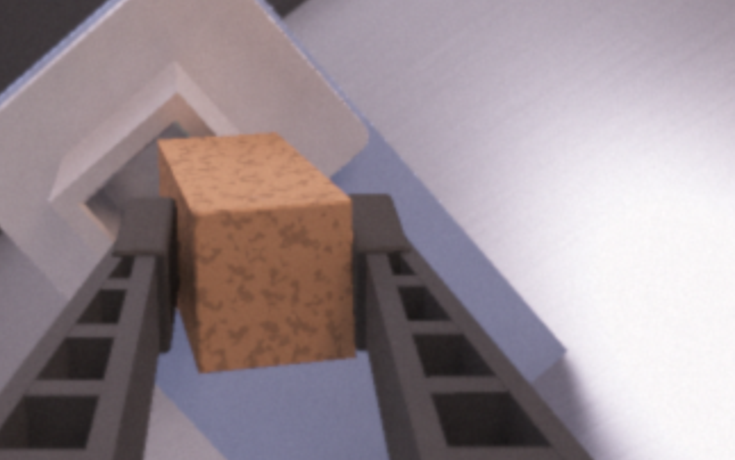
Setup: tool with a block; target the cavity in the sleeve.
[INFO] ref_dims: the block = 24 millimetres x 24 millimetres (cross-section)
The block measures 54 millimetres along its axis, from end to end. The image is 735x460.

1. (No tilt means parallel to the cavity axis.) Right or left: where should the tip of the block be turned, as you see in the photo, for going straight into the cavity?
right

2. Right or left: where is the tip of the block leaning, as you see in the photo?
left

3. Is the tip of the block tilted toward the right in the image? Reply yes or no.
no

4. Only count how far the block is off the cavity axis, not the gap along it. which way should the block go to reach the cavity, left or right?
left

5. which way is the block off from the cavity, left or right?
right

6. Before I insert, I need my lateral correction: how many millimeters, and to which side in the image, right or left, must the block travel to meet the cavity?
10.4 mm, left

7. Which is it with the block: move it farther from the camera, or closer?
Move it farther from the camera, 3.4 mm.

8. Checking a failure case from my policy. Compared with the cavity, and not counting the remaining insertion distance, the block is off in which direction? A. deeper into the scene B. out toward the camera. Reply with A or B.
B

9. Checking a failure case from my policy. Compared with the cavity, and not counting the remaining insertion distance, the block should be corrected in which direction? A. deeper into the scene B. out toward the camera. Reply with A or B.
A

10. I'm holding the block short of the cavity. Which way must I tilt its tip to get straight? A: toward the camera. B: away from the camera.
A
